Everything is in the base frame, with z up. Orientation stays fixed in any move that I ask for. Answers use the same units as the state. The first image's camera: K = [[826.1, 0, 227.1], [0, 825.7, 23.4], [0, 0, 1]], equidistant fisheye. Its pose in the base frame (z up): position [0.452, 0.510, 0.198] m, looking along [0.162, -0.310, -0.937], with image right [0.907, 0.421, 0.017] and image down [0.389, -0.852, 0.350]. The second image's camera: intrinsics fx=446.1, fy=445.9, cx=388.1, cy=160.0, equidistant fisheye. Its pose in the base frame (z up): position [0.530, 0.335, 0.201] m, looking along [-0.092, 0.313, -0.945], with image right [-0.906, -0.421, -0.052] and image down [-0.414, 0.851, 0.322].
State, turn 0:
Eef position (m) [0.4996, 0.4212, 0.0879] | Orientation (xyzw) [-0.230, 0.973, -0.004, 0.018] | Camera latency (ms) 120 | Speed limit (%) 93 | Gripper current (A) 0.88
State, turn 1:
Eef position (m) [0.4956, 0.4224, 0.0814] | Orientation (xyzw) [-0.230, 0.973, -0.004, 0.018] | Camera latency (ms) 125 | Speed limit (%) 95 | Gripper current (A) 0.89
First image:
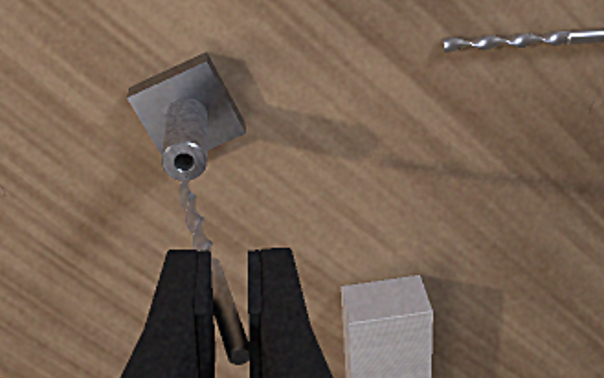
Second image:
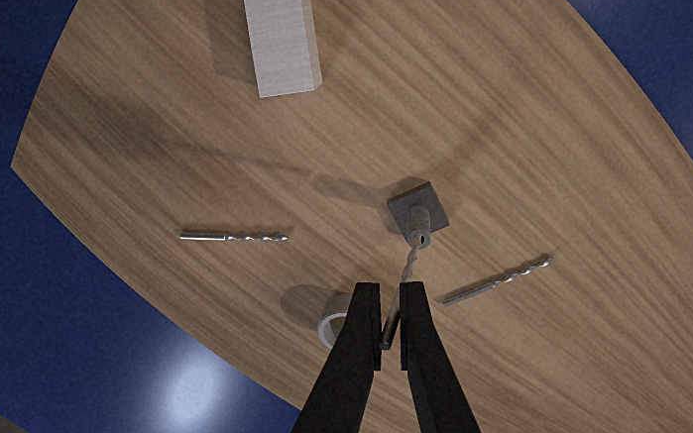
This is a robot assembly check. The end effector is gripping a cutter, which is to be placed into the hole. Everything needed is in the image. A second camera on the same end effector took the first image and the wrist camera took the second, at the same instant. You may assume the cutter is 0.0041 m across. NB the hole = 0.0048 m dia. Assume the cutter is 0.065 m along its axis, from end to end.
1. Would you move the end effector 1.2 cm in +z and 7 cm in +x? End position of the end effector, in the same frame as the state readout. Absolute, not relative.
[0.5656, 0.4224, 0.0934]
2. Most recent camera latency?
125 ms
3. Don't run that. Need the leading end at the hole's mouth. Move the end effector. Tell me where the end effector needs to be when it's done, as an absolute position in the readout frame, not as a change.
[0.4940, 0.4259, 0.0777]
